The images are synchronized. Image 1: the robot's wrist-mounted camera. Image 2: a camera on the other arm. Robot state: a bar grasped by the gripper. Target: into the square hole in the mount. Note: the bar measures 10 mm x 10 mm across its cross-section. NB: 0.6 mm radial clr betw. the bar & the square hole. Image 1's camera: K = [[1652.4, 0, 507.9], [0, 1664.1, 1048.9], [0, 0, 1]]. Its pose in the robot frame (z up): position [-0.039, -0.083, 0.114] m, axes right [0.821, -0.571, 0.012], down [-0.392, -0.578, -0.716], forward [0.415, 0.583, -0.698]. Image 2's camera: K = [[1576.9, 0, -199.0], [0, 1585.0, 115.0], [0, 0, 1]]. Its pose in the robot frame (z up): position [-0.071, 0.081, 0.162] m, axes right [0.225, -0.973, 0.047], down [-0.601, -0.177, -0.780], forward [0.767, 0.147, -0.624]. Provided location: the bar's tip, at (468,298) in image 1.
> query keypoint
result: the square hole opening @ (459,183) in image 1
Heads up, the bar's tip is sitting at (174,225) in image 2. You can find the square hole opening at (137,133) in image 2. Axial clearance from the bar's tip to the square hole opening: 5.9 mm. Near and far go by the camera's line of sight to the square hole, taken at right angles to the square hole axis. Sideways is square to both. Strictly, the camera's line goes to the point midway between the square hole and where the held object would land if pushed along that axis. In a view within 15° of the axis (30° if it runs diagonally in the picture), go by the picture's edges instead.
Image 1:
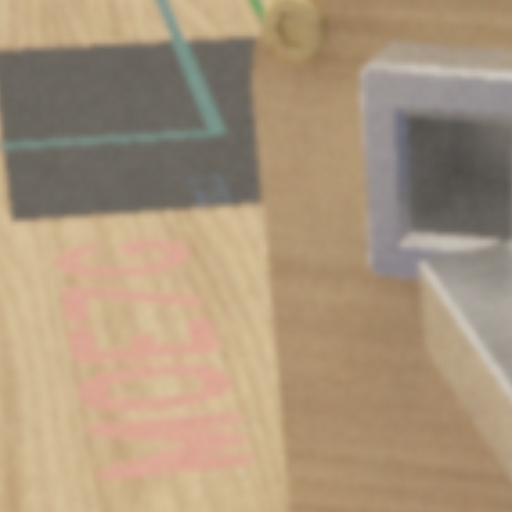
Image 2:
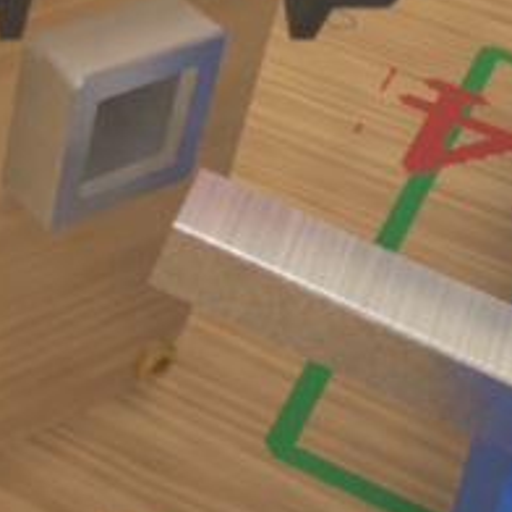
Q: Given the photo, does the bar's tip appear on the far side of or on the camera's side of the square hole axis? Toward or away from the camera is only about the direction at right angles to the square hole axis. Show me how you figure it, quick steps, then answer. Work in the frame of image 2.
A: Image 2: tip at (174,225), square hole at (137,133)
Image 1: tip at (468,298), square hole at (459,183)
Let g be the gap along the axis, d the offset away from image 2's camera, and s the offset downward in image 2
s ≈ 4.5 mm
In image 2 it looks 9.3 mm out along the axis: 0.84 g + 0.54 d - 0.01 s = 9.3
In image 1 it looks 7.4 mm across the axis (right is positive): 0.99 d - 0.16 s = 7.4
Solving: g = 5.9 mm, d = 8.2 mm
Answer: far side
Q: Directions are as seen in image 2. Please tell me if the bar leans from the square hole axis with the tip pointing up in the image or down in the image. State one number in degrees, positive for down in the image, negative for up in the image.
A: 18
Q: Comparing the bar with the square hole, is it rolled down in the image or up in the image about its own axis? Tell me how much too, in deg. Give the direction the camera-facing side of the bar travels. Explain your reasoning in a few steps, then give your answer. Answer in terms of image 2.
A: Across its tip, its midline runs from (159,257) to (188,194)
Matched to the square hole, that would run from (160,255) to (187,196)
So it's rolled about 4° down in the image
Answer: down, 4°
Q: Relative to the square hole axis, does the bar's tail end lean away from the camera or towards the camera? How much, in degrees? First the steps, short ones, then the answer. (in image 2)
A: If it were straight, the bar would be seen about 61° from end-on
It's seen about 89° from end-on
Its tail end leans 89 - 61 = 28° away from the camera, so its tip points towards the camera
Answer: away, 28°
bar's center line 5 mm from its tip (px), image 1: (484,321)
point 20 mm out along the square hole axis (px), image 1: (409,250)
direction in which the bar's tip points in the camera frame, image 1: [-0.36, -0.74, 0.57]
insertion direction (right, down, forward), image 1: [0.21, -0.68, 0.70]
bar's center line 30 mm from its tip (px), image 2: (451,351)
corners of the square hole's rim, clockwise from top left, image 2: (104,106), (189,76), (168,158), (86,189)
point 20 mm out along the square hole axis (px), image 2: (270,252)
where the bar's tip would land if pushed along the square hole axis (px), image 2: (138,192)
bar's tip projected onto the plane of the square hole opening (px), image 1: (480,277)
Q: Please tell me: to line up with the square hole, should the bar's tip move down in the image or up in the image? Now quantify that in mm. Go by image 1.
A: up, 9.1 mm
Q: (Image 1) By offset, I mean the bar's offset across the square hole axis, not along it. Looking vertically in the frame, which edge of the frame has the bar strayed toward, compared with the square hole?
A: The bottom edge
